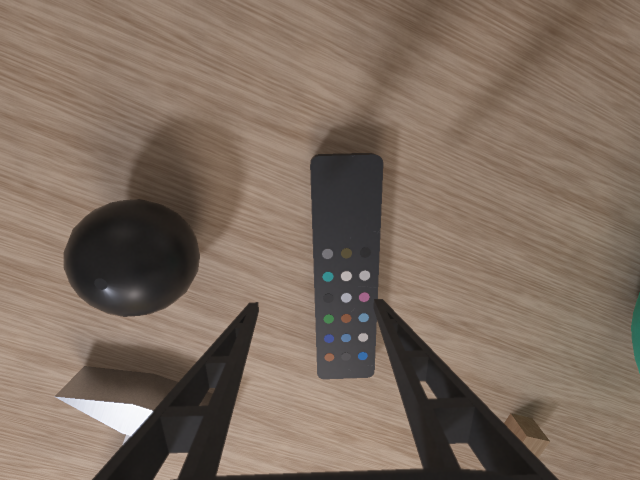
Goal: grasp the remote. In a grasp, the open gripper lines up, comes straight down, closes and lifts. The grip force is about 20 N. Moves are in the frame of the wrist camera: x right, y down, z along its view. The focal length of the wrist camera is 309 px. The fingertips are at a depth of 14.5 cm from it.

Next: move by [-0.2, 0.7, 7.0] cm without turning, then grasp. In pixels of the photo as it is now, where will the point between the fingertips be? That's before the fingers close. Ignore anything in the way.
[315, 294]

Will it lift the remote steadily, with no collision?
No
